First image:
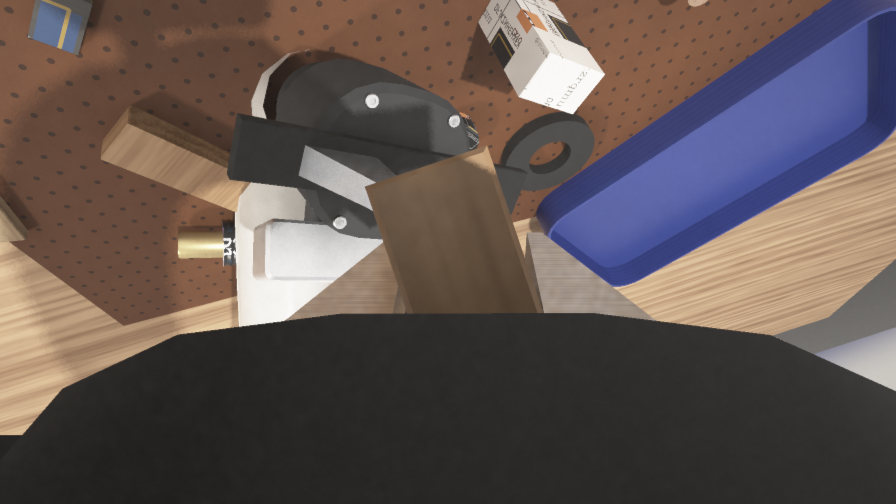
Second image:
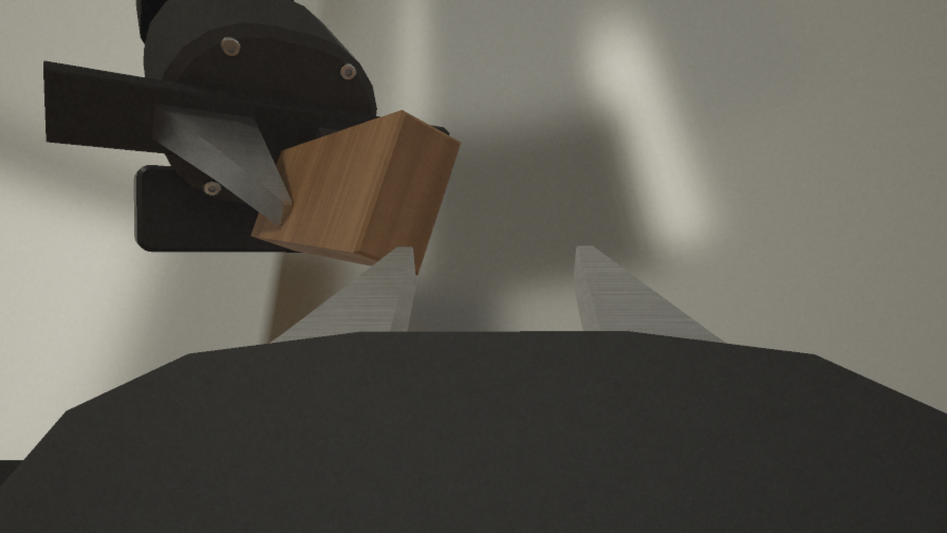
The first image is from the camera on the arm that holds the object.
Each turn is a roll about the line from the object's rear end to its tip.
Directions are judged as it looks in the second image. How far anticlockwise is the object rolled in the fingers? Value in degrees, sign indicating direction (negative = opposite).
-18
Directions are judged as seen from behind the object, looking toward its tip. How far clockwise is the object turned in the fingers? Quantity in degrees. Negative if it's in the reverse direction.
-18
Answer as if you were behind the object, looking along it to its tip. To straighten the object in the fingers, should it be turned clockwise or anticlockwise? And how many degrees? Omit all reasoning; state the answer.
18° clockwise
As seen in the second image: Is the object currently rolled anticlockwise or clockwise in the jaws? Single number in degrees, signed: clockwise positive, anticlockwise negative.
18
